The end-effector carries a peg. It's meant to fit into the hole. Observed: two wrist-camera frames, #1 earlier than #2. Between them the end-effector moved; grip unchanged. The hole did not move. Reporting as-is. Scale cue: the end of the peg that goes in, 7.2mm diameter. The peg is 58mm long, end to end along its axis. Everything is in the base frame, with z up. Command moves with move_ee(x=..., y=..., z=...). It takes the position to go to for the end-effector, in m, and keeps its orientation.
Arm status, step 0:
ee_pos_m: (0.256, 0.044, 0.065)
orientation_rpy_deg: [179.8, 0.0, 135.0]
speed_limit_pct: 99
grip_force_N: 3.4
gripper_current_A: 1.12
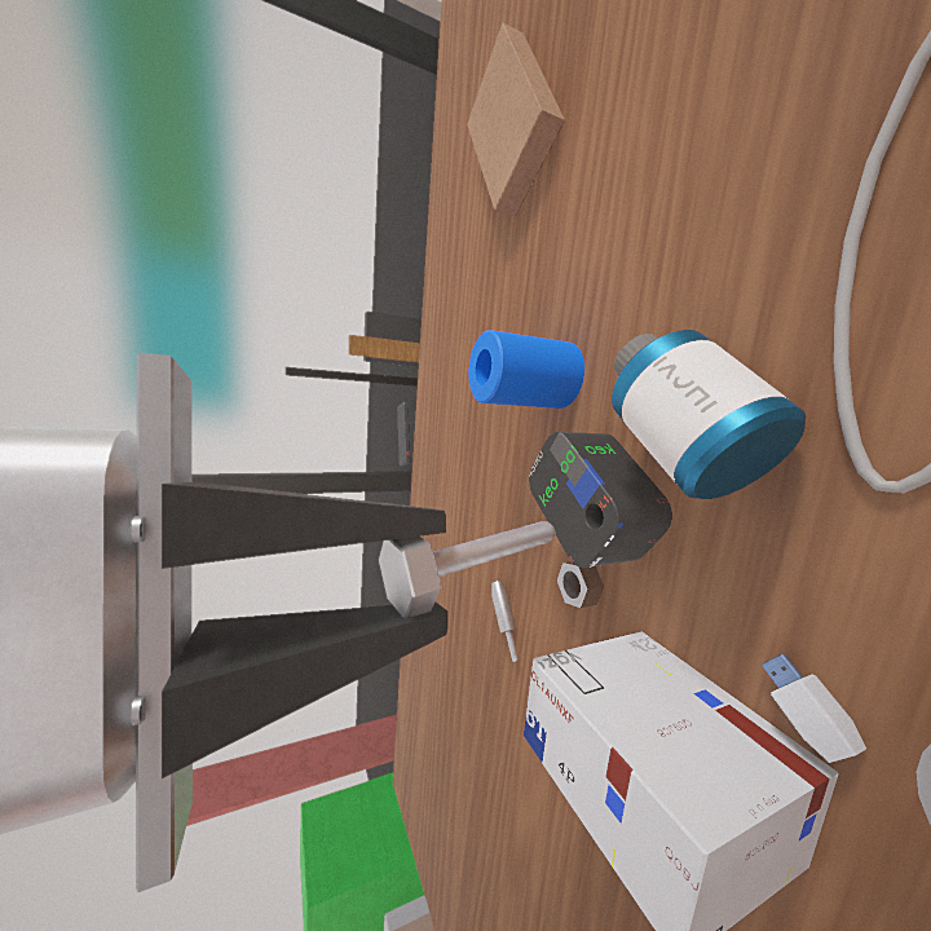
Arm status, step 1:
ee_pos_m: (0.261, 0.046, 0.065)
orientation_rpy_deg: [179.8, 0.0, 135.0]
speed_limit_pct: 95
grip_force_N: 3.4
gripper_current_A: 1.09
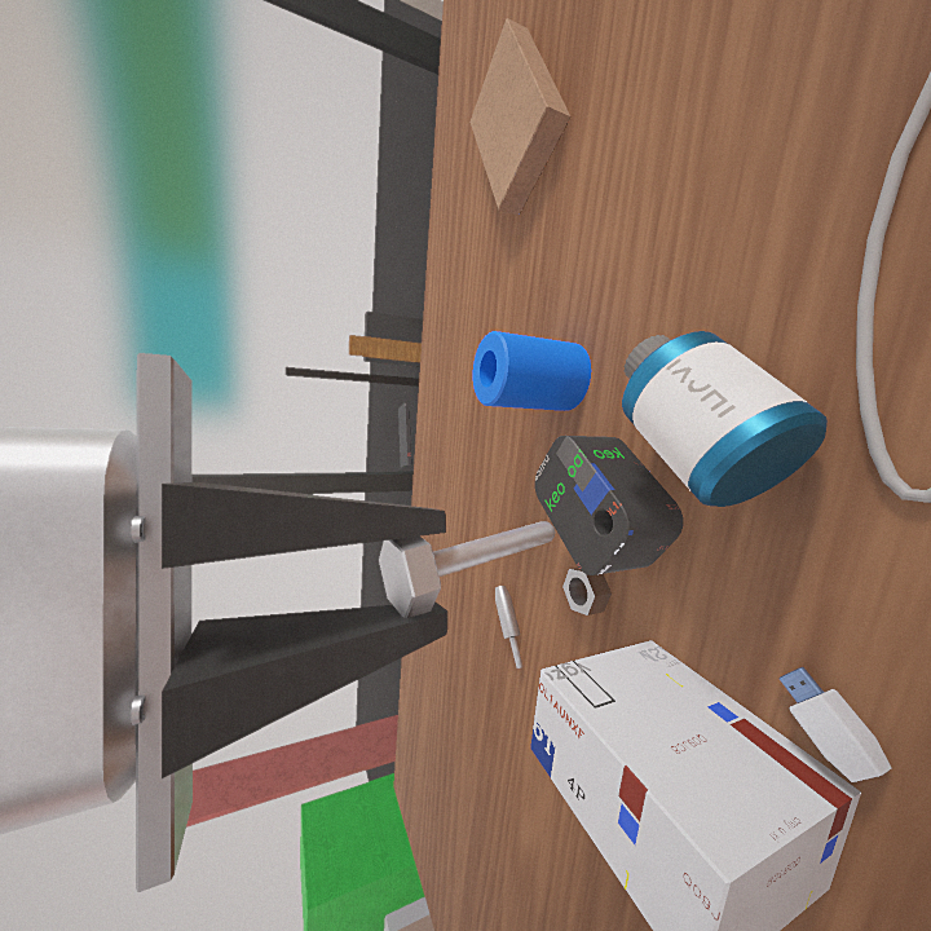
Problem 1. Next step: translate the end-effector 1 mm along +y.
move_ee(x=0.261, y=0.047, z=0.065)

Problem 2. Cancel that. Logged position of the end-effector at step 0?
(0.256, 0.044, 0.065)
